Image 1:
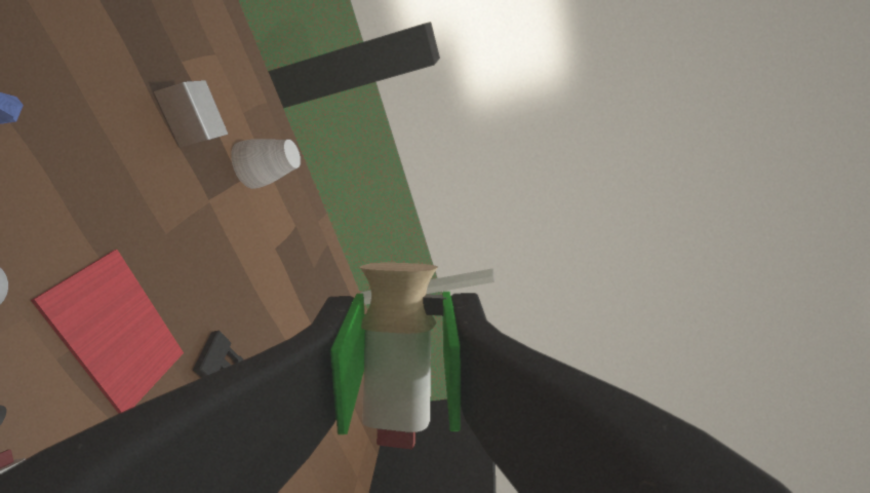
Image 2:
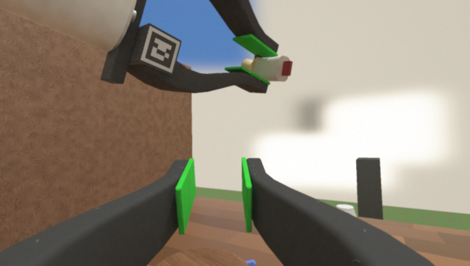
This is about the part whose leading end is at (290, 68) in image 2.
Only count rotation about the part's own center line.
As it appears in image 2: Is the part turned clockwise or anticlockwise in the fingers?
Anticlockwise
